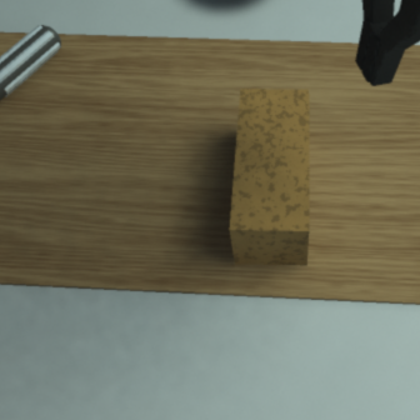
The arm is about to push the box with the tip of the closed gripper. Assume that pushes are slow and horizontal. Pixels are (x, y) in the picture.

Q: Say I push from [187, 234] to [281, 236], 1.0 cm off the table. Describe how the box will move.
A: It slides, and turns counterclockwise by about 35° (seen from above).
